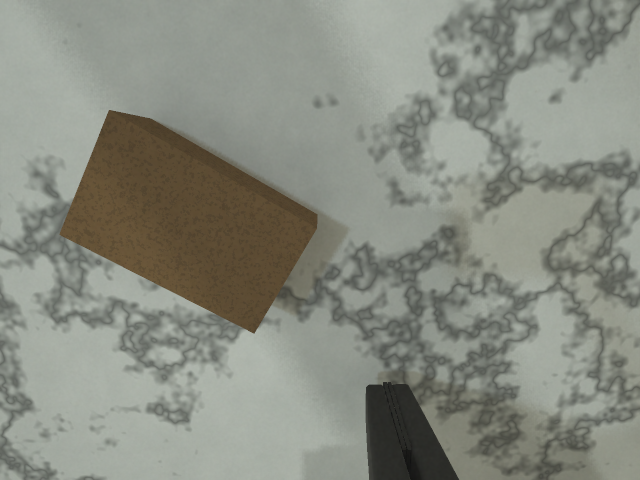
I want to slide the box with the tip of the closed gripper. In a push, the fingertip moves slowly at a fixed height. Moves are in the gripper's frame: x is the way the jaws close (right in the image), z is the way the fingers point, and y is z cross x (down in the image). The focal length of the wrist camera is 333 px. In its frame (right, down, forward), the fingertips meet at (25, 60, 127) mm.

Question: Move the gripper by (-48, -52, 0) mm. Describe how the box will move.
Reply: It slides along with almost no turn.
